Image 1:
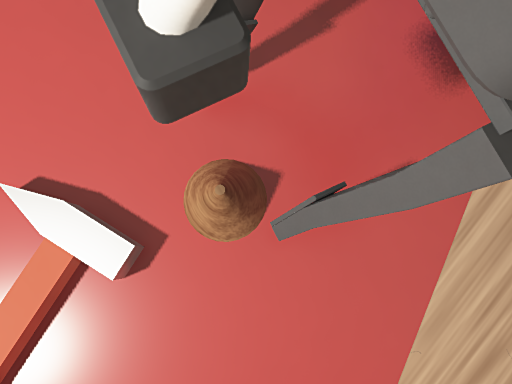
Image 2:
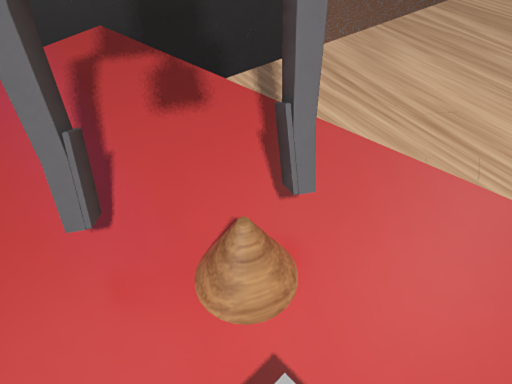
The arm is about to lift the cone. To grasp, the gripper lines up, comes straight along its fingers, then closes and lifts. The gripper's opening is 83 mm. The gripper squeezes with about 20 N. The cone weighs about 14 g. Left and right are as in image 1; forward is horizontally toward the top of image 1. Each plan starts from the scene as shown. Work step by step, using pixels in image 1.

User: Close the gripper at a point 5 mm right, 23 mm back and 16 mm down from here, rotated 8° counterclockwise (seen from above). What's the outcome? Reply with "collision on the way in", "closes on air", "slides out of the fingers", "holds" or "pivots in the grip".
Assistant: Open fingertips: (212, 130) and (301, 256)
Their height above the table: 11 mm
Way in: clear.
The fingers overlap it by 7 mm from their tips.
They meet a corner or a slope.
That's too steep for friction to hold.
Answer: slides out of the fingers

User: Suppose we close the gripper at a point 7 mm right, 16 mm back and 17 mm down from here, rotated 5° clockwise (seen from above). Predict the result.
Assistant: Open fingertips: (231, 112) and (288, 252)
Their height above the table: 10 mm
Way in: clear.
The fingers overlap it by 3 mm from their tips.
They only catch its edge, so the first finger pushes it aside.
Answer: A finger catches its edge, and pushes it aside.
